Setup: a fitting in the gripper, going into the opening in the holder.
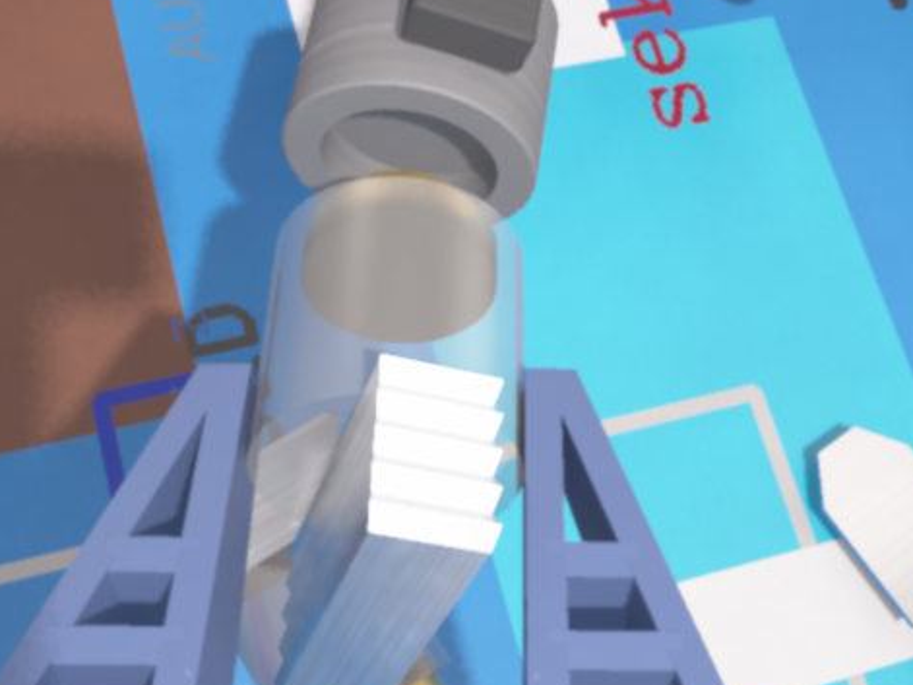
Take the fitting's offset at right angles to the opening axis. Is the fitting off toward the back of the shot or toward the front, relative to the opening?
Toward the front
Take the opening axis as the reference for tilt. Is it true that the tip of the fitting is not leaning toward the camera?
Yes
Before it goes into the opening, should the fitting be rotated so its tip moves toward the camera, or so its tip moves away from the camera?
It should be rotated so its tip moves toward the camera.
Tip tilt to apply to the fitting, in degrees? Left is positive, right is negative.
-5°
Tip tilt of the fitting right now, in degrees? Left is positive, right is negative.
+5°
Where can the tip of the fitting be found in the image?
[403, 218]
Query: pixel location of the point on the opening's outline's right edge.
[496, 183]
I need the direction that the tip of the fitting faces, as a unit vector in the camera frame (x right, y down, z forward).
[0.00, -0.79, 0.62]
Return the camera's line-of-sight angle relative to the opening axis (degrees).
56
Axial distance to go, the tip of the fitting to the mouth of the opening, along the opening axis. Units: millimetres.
11 mm
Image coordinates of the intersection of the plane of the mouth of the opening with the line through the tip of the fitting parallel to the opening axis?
[419, 134]
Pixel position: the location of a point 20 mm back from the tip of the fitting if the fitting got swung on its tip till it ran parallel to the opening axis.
[370, 381]
